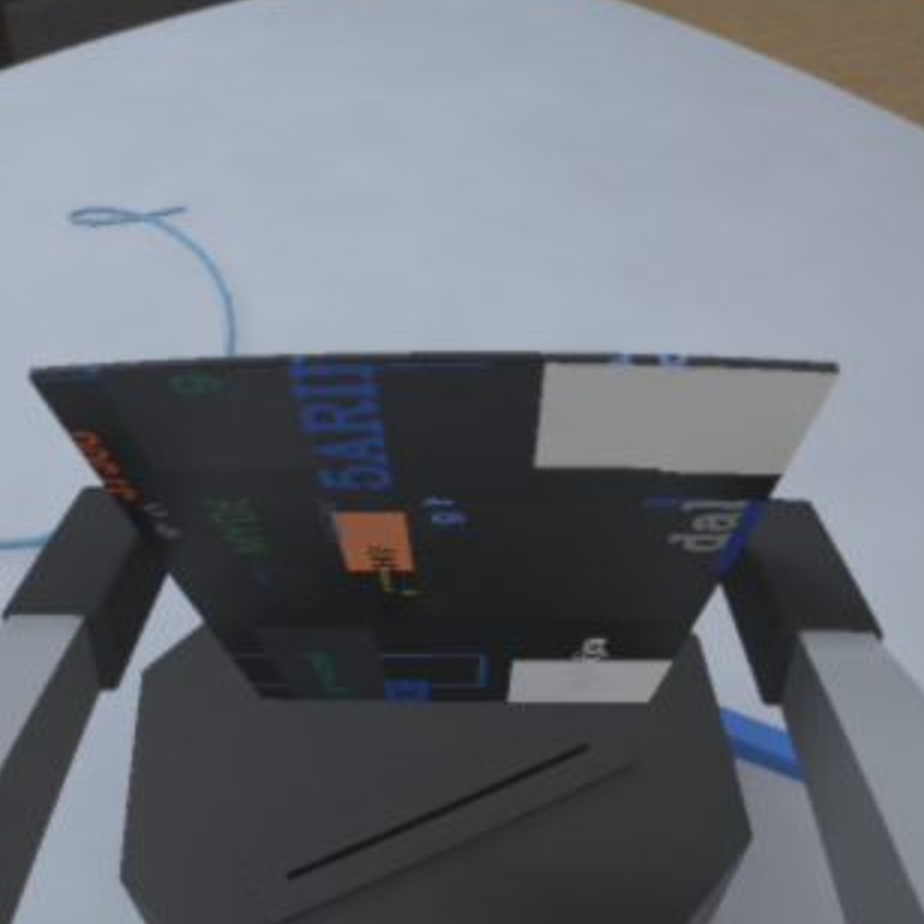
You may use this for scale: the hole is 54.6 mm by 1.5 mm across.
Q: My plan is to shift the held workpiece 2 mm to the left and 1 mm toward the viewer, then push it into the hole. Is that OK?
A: No. Tilt the held workpiece's upper end 22° away from the viewer, pivoting on its tip. Turn it 28° anticlockwise, as seen from its upper end. Then make that move, and slide it straight in.
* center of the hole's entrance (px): (443, 810)
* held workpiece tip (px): (454, 699)
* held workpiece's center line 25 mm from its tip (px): (450, 645)
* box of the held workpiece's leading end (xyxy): [272, 694, 637, 702]
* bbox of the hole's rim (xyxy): [290, 744, 586, 879]
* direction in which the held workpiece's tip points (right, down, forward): [0.05, 0.31, 0.95]

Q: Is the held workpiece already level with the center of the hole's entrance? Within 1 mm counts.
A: no
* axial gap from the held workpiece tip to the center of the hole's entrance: 29 mm
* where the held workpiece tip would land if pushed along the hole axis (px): (453, 805)
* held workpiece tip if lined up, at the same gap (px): (442, 704)
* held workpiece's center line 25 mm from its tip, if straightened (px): (454, 576)
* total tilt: 22°
